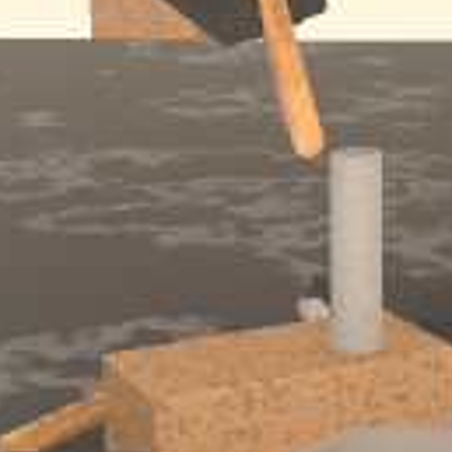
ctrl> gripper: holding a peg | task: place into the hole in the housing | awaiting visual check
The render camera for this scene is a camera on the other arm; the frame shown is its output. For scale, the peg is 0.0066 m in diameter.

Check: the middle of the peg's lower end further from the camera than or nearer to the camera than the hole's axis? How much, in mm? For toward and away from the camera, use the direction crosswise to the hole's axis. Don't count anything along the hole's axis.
Hard to tell from this view: somewhere between 16.0 mm nearer and 0.0 mm. A closer look or another angle would help.
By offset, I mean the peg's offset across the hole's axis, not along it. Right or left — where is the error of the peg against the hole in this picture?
Left
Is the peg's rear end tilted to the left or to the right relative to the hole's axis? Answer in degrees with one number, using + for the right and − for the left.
-14
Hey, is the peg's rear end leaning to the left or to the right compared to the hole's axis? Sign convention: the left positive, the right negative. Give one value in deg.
14
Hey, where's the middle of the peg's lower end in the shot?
[312, 155]
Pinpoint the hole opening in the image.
[355, 152]
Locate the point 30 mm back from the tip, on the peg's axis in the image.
[274, 20]
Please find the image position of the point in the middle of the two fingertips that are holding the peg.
[277, 13]
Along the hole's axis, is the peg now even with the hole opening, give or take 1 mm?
yes
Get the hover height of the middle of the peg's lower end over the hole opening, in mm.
0.3 mm
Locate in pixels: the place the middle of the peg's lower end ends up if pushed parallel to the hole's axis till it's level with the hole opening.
[312, 157]
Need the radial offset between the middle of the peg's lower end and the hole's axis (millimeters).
10.5 mm
